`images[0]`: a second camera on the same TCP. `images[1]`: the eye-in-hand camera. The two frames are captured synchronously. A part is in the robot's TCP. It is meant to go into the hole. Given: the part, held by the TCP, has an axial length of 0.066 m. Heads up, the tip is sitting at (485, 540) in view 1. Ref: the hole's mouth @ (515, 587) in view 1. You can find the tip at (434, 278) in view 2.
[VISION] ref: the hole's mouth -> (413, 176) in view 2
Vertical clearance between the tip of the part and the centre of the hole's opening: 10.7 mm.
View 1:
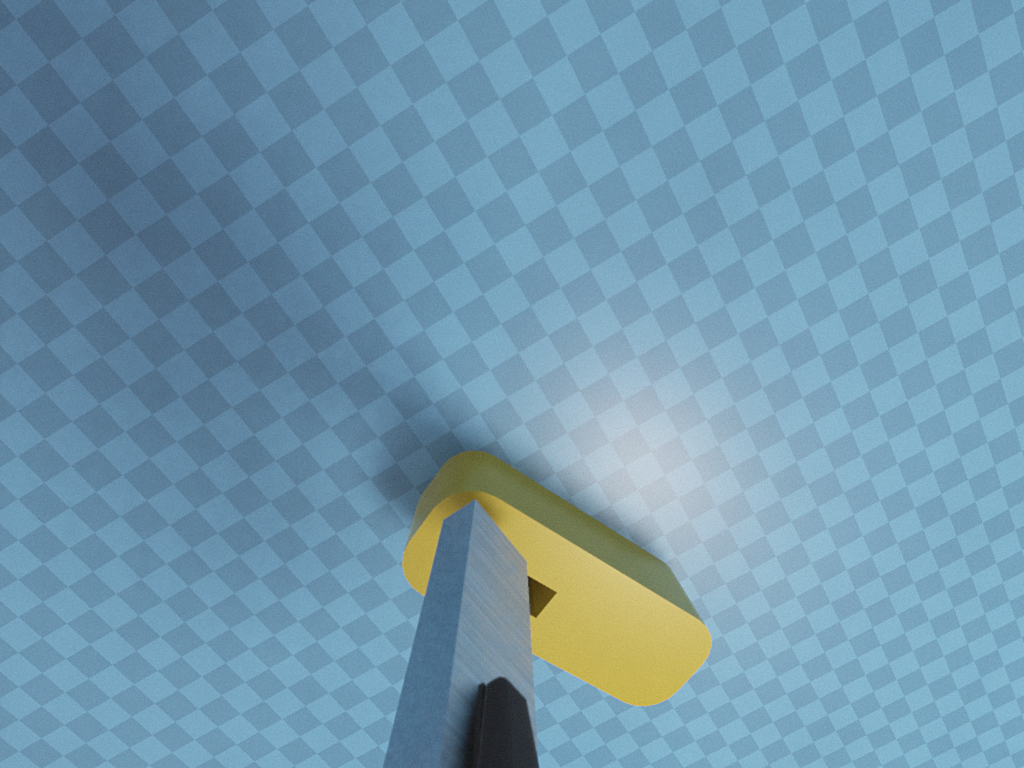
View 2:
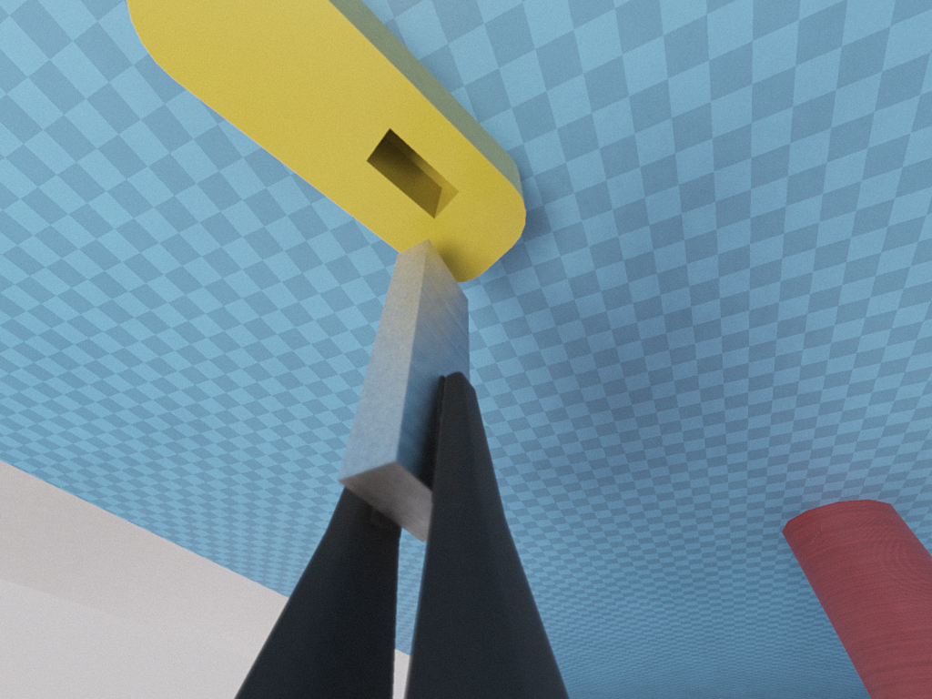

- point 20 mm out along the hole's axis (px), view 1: (520, 647)
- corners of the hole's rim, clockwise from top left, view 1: (493, 555), (557, 592), (536, 618), (472, 582)
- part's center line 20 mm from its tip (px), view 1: (480, 604)
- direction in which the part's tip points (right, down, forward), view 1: [-0.02, -0.27, 0.96]
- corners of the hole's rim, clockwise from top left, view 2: (389, 127), (459, 191), (434, 219), (366, 160)
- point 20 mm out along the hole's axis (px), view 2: (400, 207)
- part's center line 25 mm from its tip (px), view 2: (428, 334)
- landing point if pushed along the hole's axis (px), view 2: (438, 258)
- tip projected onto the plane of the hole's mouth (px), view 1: (485, 516)
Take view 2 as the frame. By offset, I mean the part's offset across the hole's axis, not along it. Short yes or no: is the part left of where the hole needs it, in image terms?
No
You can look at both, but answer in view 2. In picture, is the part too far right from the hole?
Yes
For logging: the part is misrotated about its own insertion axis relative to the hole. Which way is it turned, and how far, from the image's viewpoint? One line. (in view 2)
clockwise 19 degrees
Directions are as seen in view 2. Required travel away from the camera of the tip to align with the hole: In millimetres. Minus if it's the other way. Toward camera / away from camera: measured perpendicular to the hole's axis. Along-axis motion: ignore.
-20.7
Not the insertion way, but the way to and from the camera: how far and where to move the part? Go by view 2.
20.7 mm closer to the camera
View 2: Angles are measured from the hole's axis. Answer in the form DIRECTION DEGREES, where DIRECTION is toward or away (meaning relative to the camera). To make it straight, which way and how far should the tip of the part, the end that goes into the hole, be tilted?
toward 2
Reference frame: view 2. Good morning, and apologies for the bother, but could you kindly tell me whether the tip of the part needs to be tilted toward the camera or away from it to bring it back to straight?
Toward
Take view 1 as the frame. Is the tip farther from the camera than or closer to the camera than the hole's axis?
closer
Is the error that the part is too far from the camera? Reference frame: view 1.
No
